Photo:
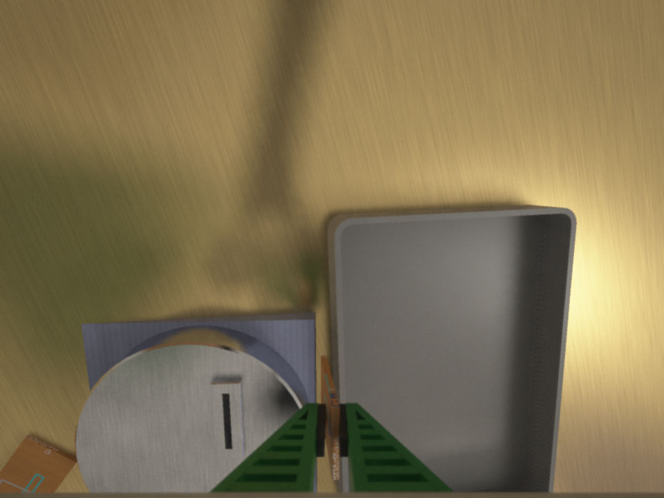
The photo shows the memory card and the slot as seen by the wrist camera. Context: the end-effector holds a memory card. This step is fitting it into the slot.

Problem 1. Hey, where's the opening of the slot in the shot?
(227, 421)
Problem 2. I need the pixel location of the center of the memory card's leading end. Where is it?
(323, 385)
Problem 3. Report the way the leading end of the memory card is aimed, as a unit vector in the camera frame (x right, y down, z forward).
[-0.13, -0.18, 0.97]
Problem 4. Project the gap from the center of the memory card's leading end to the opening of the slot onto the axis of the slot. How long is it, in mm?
6.7 mm
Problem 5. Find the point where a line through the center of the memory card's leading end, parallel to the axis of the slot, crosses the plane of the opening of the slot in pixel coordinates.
(323, 375)
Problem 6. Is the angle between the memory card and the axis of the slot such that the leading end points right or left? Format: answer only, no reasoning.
left
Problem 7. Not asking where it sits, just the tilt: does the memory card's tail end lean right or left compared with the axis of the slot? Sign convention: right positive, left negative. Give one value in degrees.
5
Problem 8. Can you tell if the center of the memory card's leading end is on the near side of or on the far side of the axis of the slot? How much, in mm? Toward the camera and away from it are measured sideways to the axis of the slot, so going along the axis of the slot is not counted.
near side, 25.6 mm
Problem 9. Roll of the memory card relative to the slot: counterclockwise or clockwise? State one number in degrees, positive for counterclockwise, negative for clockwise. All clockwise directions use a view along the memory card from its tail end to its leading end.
0
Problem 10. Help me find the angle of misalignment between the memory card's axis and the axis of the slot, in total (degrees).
5 degrees
